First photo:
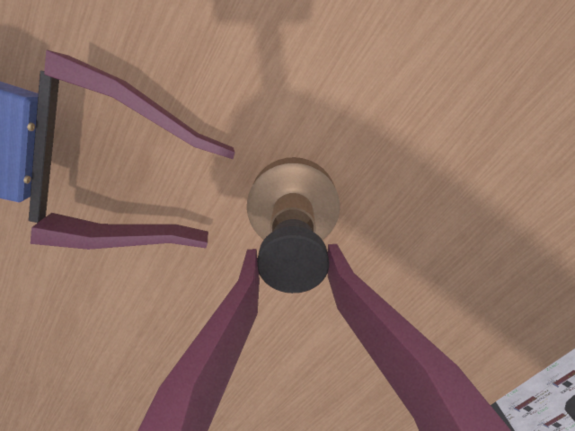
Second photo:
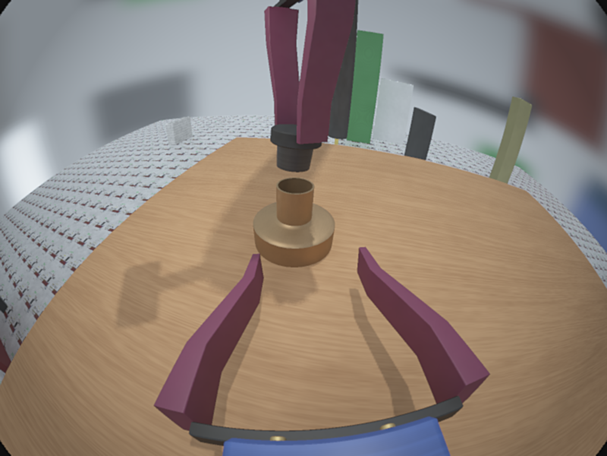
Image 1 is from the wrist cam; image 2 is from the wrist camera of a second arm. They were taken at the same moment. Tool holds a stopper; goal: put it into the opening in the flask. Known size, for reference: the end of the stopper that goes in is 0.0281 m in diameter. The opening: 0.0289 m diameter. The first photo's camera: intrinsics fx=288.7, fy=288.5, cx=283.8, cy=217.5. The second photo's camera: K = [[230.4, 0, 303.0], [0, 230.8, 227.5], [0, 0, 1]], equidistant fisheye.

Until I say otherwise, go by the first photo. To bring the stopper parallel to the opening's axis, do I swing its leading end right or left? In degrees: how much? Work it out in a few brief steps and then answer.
Leading end at (292, 237)
30 mm back along its center line: (292, 266)
If it were straight, that would be at (292, 263)
The difference has a component of 0.3 px right
At about 1.85 px/mm, that's 0.3 / 1.85 = 0.2 mm
Its back end leans asin(0.2 / 30) = 0° that way
Answer: 0 degrees

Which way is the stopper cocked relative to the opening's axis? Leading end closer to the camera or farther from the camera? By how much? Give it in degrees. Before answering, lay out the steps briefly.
Leading end at (292, 237)
30 mm back along its center line: (292, 266)
If it were straight, that would be at (292, 263)
The difference has a component of 3.8 px farther from the camera
At about 1.57 px/mm, that's 3.8 / 1.57 = 2.4 mm
Its back end leans asin(2.4 / 30) = 5° that way, so its leading end points closer to the camera
Answer: closer, 5 degrees

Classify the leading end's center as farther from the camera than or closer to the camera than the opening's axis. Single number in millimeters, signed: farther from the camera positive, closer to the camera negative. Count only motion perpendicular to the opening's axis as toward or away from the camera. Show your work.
The first photo: leading end at (292, 237), opening at (292, 228)
The second photo: leading end at (293, 166), opening at (295, 185)
Let g be the gap along the axis, d the offset away from the first photo's camera, and s the offset to the right in the first photo
s ≈ 0.2 mm
In the first photo it looks 5.4 mm out along the axis: 0.43 g + 0.9 d = 5.4
In the second photo it looks 15.1 mm out along the axis: 0.9 g + 0.17 d + 0.41 s = 15.1
Solving: g = 17.1 mm, d = -2.2 mm
Answer: -2.2

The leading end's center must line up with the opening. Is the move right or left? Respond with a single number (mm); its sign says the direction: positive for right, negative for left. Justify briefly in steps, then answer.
Leading end at (292, 237), opening at (292, 228)
Gap along the axis ≈ 17.3 mm
Pushed straight in, it lands at (293, 225)
Its miss has a component of 0.2 px right
Scale that way ≈ 1.45 px/mm
Offset = 0.2 / 1.45 = 0.1 mm
Answer: -0.1

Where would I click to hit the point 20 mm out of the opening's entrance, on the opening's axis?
(292, 242)

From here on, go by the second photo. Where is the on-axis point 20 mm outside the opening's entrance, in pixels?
(296, 162)

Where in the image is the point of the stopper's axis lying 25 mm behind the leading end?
(296, 135)

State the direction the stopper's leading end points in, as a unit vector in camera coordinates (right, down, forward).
[-0.12, 0.81, 0.57]

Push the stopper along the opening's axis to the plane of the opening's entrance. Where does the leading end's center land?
(292, 185)

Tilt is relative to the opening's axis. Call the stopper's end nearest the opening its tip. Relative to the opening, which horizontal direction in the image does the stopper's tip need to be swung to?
Right
